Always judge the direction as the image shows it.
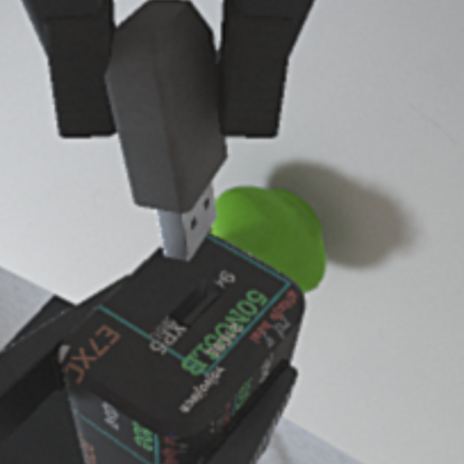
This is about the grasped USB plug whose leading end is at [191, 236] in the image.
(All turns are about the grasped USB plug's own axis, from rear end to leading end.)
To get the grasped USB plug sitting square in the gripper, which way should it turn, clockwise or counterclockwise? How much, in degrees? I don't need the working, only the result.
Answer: counterclockwise, 25°
